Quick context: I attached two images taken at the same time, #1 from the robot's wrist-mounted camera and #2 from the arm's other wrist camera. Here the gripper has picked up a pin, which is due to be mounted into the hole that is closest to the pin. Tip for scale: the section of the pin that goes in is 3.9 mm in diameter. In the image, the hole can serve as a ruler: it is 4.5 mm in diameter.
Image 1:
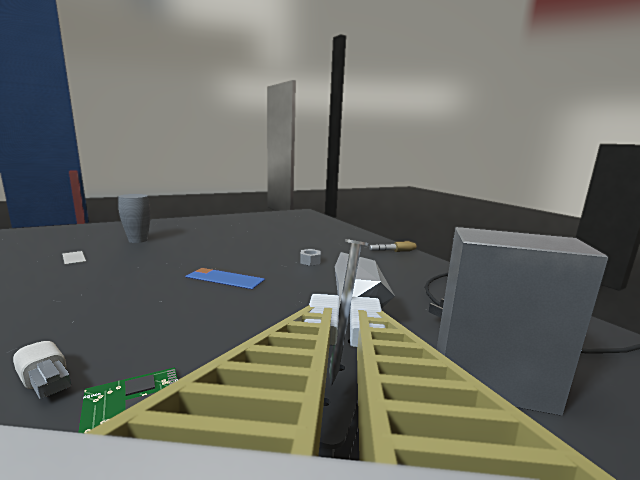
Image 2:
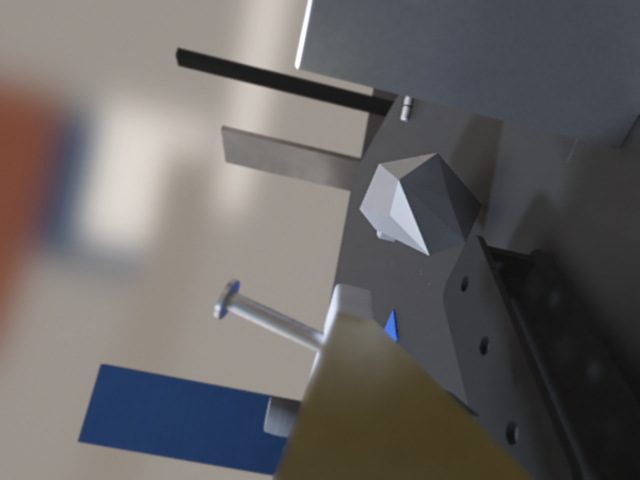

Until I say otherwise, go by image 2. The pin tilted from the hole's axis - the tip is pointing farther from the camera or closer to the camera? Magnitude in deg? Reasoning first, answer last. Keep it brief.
If it were straight, the pin would be seen about 64° from end-on
It's seen about 73° from end-on
Its tail end leans 73 - 64 = 9° farther from the camera, so its tip points closer to the camera
So: 9 degrees closer
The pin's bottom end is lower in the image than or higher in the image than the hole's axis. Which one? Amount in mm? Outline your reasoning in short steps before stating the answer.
Tip at (478, 416), hole at (511, 432)
Gap along the axis ≈ 7.7 mm
Pushed straight in, it lands at (516, 424)
Its miss has a component of 9.6 px up in the image
Scale that way ≈ 5.51 px/mm
Offset = 9.6 / 5.51 = 1.7 mm
So: 1.7 mm higher
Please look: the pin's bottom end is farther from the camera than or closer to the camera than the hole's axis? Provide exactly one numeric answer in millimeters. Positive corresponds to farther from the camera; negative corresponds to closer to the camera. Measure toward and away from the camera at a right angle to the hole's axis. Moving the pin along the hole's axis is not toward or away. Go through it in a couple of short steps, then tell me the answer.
Image 2: tip at (478, 416), hole at (511, 432)
Image 1: tip at (331, 385), hole at (324, 401)
Let g be the gap along the axis, d the offset away from image 2's camera, and s the offset downward in image 2
s ≈ -1.7 mm
In image 2 it looks 6.0 mm out along the axis: 0.87 g + 0.49 d = 6.0
In image 1 it looks 2.2 mm across the axis (right is positive): -0.59 d - 0.81 s = 2.2
Solving: g = 7.7 mm, d = -1.4 mm
So: -1.4
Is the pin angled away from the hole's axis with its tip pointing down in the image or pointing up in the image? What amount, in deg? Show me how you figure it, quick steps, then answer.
Tip at (478, 416)
50 mm back along its center line: (244, 306)
If it were straight, that would be at (216, 366)
The difference has a component of 66.7 px up in the image
At about 5.34 px/mm, that's 66.7 / 5.34 = 12.5 mm
Its tail end leans asin(12.5 / 50) = 14° that way, so its tip points down in the image
So: 14 degrees down
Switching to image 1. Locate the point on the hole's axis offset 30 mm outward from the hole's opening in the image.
(328, 331)
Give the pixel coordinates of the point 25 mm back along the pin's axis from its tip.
(342, 319)
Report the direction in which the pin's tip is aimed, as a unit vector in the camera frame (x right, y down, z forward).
[-0.17, 0.98, 0.03]
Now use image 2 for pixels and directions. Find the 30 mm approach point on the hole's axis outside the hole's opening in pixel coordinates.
(361, 404)
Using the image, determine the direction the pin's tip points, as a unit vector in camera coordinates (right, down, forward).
[0.91, 0.40, -0.13]
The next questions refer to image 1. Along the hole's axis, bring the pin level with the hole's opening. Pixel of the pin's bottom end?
(330, 402)
